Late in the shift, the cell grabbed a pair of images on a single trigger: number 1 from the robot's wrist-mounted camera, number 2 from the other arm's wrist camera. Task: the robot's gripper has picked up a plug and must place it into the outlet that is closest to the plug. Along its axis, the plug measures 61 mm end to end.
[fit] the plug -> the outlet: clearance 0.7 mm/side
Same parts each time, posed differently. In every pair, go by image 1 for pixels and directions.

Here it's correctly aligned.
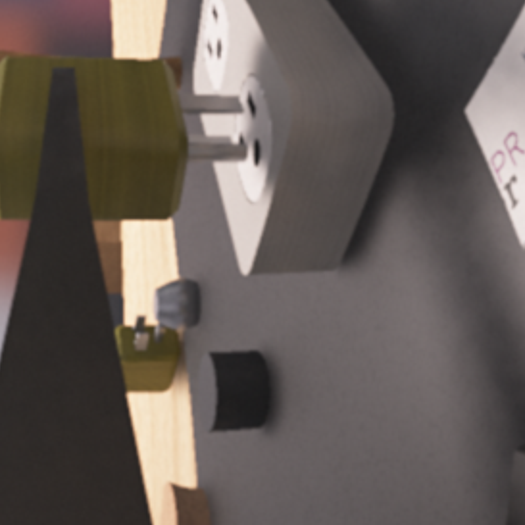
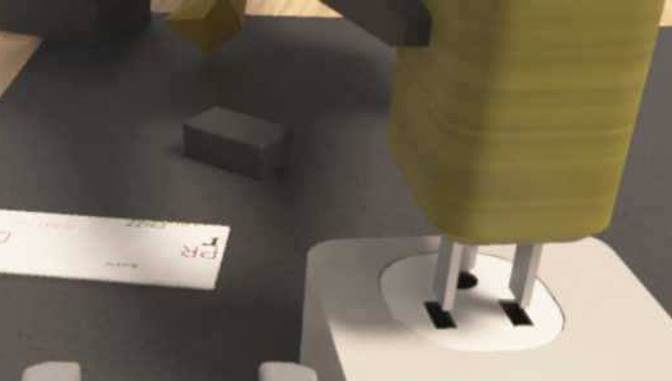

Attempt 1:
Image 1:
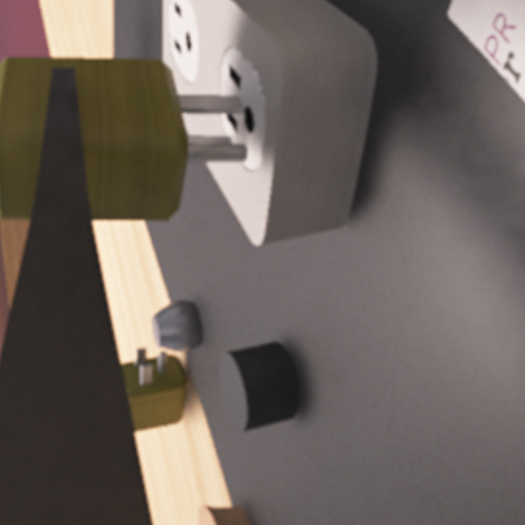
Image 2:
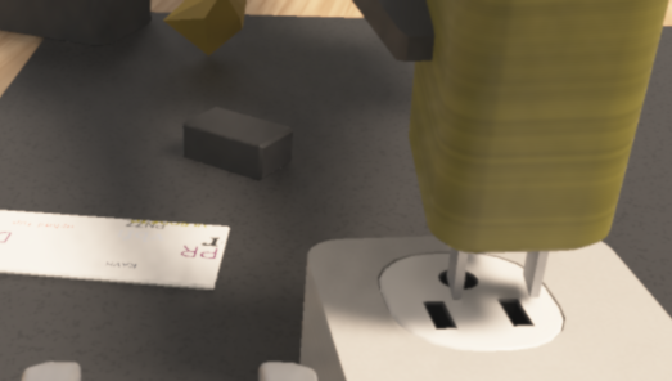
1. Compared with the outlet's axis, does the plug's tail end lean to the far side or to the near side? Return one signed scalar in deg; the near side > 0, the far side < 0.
-5

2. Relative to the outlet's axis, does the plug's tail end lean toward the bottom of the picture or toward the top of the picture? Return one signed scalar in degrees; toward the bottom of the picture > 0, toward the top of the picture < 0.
-8

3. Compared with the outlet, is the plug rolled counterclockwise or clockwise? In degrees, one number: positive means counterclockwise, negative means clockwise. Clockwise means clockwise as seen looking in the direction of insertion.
-7

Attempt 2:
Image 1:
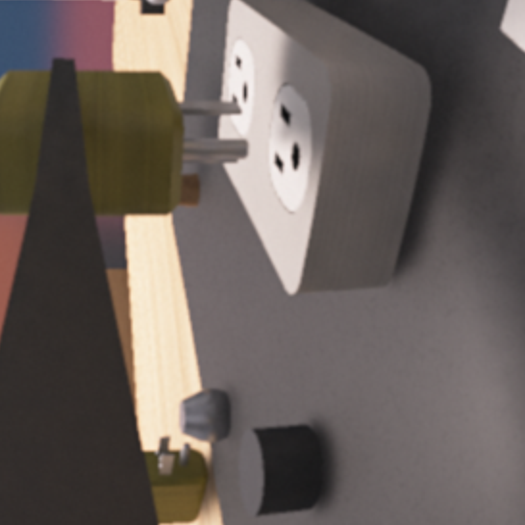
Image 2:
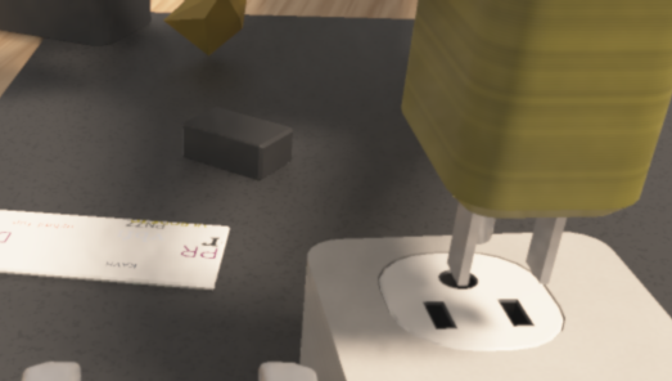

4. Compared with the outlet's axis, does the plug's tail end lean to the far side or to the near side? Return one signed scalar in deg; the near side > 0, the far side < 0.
-3

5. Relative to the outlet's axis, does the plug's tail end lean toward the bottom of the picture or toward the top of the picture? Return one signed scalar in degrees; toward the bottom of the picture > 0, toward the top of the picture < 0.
0

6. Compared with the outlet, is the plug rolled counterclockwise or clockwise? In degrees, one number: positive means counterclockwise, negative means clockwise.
0

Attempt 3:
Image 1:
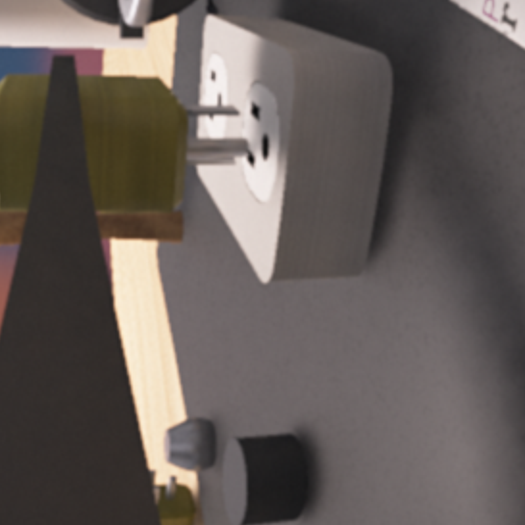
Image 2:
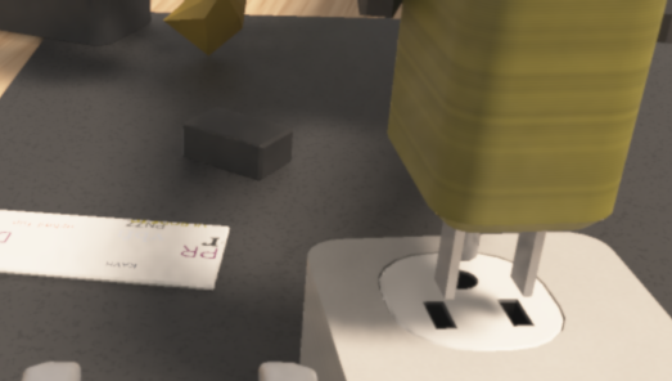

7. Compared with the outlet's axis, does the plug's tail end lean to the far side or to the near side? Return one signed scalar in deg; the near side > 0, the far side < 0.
0

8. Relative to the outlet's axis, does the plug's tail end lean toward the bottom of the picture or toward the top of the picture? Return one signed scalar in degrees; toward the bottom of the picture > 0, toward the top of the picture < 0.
0

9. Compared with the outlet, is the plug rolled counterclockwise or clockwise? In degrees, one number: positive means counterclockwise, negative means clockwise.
0
